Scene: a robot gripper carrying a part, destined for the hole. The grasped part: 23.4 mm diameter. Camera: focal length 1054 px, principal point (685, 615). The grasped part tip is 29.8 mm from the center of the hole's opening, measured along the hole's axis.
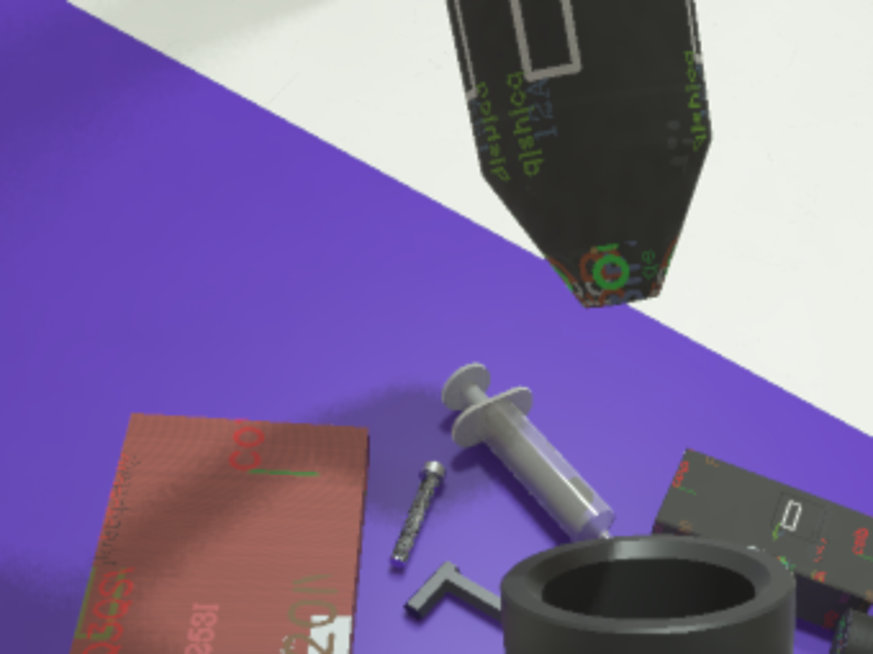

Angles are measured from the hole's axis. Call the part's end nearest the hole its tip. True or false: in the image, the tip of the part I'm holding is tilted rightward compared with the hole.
True
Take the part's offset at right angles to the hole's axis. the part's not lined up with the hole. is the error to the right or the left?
to the left
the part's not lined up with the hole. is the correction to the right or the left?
to the right
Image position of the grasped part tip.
(621, 301)
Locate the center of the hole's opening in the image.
(648, 575)
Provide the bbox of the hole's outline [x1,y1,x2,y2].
[540, 544, 755, 613]
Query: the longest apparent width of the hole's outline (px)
215 px
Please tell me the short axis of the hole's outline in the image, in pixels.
69 px
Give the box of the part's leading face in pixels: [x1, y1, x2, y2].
[583, 294, 660, 308]
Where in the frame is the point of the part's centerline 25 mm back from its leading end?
(576, 35)
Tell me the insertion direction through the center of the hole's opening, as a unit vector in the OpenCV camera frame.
[0.00, 0.93, 0.36]
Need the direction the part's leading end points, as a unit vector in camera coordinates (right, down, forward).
[0.15, 0.92, 0.36]
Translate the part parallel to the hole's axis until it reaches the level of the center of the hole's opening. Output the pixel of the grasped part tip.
(627, 570)
